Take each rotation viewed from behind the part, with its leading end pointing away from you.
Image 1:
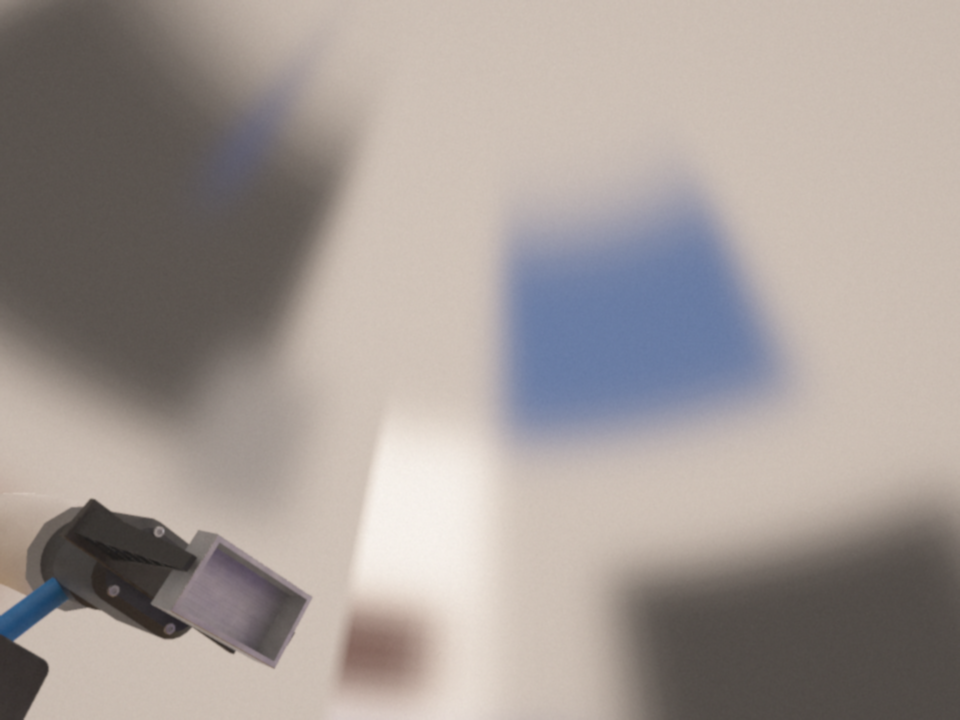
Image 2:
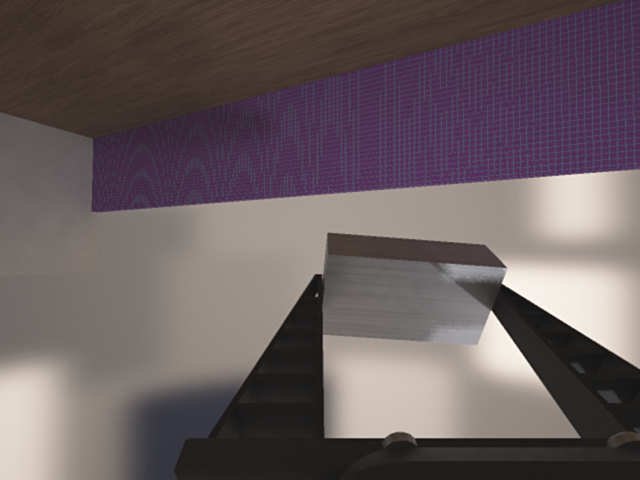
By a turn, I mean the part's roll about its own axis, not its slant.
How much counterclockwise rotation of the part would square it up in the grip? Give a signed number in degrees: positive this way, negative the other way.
5

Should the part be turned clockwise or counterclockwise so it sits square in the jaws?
Counterclockwise

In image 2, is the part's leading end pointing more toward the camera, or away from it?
Away
